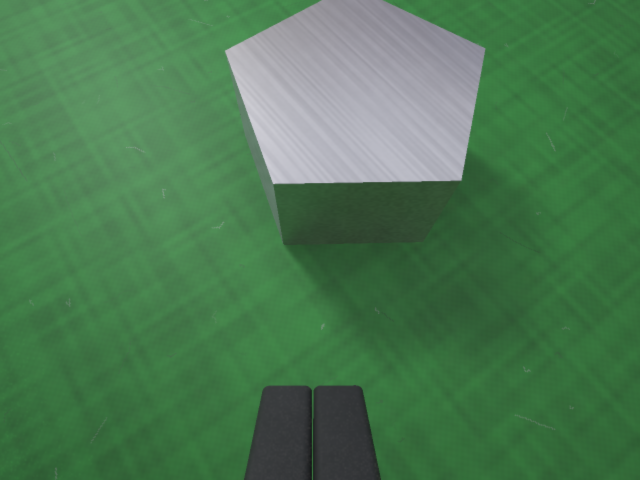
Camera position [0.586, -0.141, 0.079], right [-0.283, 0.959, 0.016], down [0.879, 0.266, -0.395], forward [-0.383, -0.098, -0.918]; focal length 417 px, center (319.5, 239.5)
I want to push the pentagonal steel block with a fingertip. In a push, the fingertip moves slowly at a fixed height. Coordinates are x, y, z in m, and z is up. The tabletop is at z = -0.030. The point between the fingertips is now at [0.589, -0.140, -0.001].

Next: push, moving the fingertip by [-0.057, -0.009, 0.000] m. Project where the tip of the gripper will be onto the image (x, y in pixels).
[348, 163]

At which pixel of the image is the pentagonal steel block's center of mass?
[352, 127]

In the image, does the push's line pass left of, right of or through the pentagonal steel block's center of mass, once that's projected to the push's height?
Through it

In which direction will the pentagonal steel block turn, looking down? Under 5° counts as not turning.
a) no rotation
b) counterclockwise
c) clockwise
a
